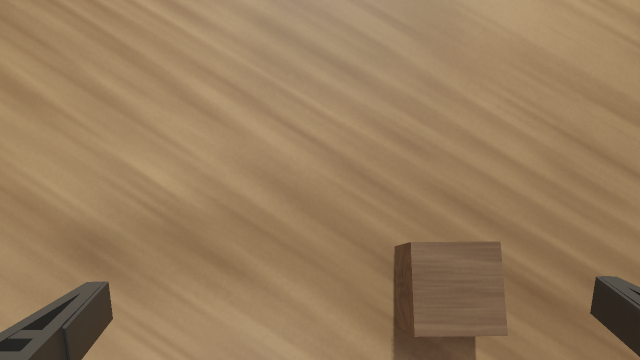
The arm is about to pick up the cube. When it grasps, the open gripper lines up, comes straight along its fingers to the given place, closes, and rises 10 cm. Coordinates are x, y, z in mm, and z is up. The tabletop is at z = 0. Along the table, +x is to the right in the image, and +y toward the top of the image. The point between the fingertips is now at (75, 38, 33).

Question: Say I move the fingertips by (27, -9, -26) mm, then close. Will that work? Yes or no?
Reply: Yes
